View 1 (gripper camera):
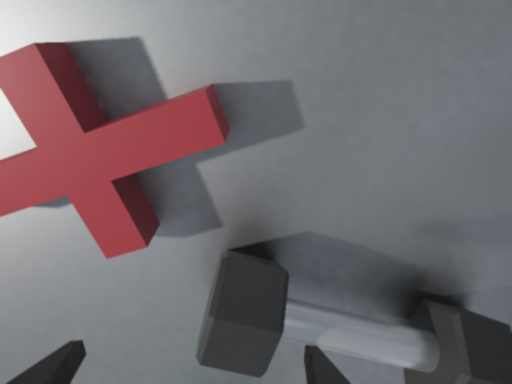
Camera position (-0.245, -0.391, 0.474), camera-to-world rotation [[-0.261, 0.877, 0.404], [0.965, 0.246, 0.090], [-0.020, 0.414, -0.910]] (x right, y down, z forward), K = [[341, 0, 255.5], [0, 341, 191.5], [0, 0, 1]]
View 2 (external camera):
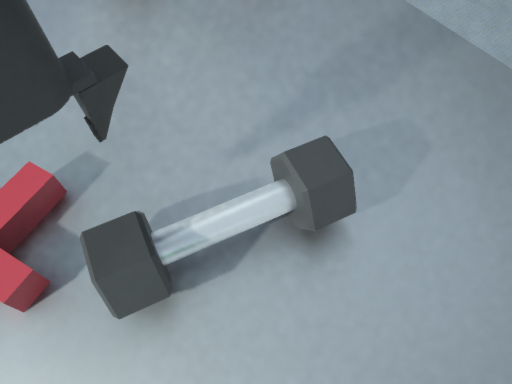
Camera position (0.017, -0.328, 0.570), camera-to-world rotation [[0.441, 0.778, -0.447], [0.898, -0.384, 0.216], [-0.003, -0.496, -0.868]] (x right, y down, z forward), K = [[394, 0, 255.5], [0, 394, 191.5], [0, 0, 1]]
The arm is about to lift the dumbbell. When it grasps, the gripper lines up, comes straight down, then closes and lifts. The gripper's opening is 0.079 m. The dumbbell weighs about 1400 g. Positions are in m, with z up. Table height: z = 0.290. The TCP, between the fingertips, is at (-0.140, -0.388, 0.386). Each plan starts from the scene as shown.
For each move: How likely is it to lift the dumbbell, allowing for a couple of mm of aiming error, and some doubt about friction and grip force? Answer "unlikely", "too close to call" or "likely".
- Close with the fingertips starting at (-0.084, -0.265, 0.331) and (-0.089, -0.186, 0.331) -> too close to call
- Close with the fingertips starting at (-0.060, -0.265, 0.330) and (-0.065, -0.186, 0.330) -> unlikely
